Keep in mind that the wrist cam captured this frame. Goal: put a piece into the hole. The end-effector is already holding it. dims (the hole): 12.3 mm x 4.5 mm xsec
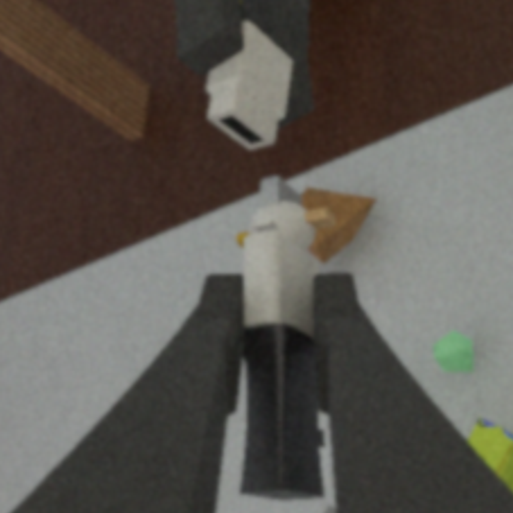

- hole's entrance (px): [241, 130]
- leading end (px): [282, 187]
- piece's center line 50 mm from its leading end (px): [283, 412]
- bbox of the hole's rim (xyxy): [217, 114, 265, 144]
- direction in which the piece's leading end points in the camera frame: [-0.01, -0.94, 0.33]
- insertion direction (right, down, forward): [0.11, -0.93, 0.36]
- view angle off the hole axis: 60°
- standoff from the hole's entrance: 15.8 mm
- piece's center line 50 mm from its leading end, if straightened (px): [251, 409]
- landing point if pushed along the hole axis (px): [290, 125]
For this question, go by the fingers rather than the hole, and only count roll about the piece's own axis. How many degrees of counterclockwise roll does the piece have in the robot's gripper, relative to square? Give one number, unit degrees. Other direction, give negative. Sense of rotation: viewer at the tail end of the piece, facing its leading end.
+27
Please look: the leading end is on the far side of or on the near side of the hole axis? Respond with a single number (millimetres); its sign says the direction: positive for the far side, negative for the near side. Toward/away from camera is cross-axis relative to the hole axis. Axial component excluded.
-5.5
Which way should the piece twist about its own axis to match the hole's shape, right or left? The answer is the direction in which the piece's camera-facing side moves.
left
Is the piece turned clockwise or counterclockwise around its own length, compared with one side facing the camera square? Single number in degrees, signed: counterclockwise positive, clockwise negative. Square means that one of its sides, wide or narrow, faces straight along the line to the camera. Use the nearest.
+28
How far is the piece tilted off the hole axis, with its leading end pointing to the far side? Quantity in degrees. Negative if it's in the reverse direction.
-1
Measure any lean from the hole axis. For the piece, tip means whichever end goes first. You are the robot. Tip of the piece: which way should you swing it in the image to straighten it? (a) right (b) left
a
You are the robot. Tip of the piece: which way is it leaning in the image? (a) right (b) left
b
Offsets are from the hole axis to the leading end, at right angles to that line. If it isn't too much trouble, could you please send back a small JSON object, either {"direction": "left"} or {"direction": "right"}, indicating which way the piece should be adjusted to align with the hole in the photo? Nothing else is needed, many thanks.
{"direction": "left"}
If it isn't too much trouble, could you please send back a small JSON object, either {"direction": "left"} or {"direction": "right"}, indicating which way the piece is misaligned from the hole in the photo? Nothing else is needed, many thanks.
{"direction": "right"}
